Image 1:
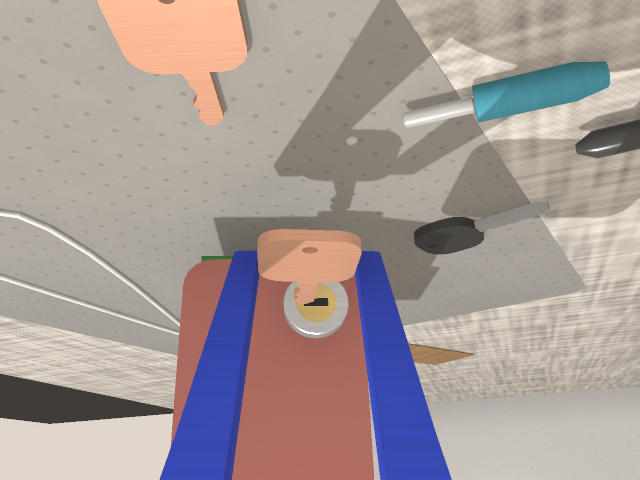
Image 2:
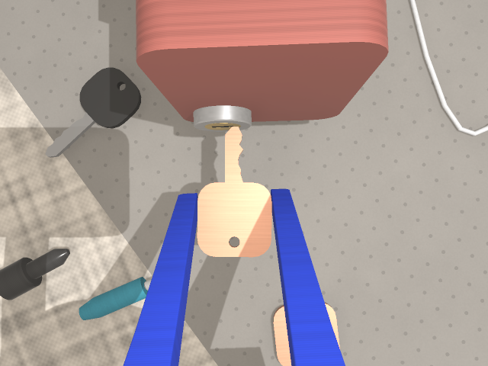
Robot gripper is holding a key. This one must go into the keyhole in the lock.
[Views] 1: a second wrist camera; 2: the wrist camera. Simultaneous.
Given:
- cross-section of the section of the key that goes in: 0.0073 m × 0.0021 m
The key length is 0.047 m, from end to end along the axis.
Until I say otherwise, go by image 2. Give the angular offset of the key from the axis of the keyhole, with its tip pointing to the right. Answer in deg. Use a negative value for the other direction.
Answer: 2
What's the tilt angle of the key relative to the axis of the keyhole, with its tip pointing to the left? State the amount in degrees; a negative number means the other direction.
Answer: -2
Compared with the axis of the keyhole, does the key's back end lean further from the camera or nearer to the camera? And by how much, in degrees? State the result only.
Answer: Further, 2 deg
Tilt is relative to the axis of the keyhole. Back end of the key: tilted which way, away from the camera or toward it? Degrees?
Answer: Away from the camera, 2°
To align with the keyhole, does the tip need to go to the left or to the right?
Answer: Left
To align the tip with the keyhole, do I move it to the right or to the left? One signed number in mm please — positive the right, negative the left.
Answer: -5
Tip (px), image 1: (302, 301)
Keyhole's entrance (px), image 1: (316, 302)
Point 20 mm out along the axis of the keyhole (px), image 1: (319, 280)
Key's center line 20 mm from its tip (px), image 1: (305, 277)
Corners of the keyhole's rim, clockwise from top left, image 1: (304, 298), (328, 298), (328, 305), (304, 306)
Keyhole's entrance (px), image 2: (222, 126)
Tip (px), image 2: (235, 127)
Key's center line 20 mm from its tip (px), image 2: (234, 181)
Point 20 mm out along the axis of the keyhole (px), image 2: (223, 180)
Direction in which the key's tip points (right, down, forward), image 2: [0.01, -1.00, 0.03]
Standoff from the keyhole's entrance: 0 mm
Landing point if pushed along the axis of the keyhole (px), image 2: (235, 126)
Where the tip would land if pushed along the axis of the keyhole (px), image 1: (301, 301)
